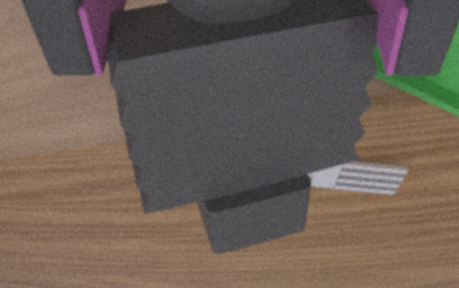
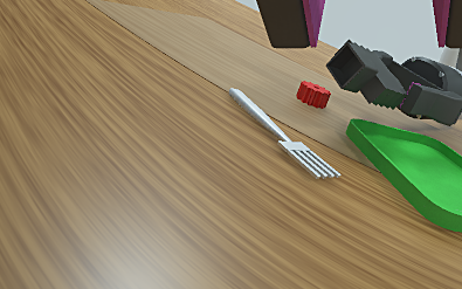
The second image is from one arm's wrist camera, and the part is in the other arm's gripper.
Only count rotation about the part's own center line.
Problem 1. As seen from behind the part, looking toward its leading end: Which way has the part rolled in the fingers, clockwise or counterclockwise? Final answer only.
counterclockwise
